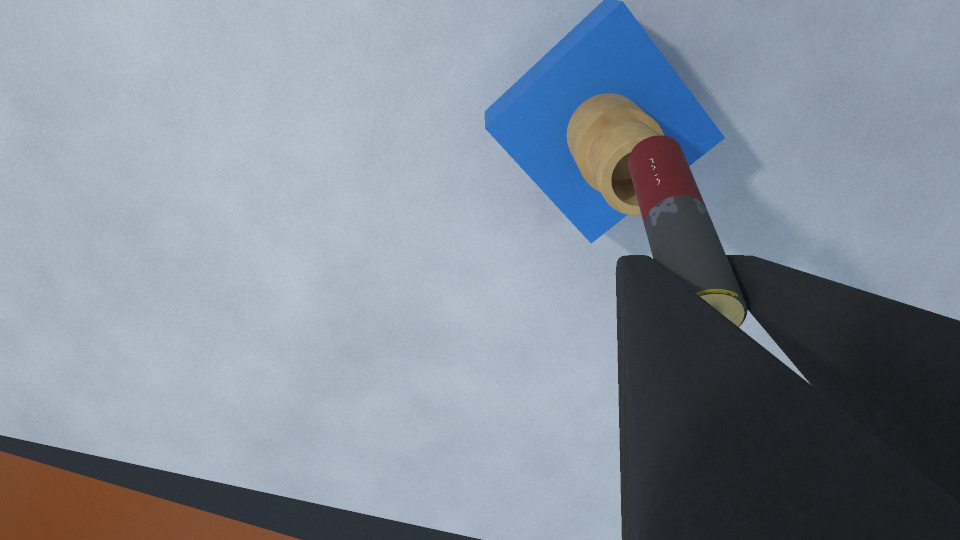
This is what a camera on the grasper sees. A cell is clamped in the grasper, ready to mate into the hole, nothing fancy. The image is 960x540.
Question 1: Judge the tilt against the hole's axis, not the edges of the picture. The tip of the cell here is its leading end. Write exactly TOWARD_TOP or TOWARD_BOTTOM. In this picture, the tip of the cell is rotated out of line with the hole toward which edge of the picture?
TOWARD_TOP

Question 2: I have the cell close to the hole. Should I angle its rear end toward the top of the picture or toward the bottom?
Top

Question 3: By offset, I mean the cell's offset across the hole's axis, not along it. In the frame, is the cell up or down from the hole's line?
It's up from the line in the frame.

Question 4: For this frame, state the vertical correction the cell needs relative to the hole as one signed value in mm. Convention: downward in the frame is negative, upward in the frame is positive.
-8.1 mm

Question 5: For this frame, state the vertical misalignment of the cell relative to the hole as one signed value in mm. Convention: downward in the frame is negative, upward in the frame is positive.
+8.1 mm

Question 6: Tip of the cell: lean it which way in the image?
Left

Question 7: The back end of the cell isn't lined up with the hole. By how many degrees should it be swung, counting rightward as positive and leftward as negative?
+3°

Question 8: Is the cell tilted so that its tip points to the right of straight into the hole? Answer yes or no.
yes

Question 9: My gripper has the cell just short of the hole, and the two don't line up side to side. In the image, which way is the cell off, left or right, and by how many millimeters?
Left, 1.3 mm

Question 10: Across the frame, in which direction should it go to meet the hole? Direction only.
right

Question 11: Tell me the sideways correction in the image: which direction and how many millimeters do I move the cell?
Right, 1.3 mm
